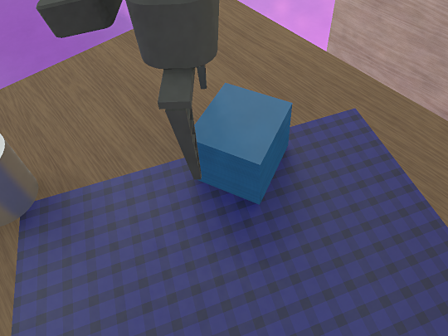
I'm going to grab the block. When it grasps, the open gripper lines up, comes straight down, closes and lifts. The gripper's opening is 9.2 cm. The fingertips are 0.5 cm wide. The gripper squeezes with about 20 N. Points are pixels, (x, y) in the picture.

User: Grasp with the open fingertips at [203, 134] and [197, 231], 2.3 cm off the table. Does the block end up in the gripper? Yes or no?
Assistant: No
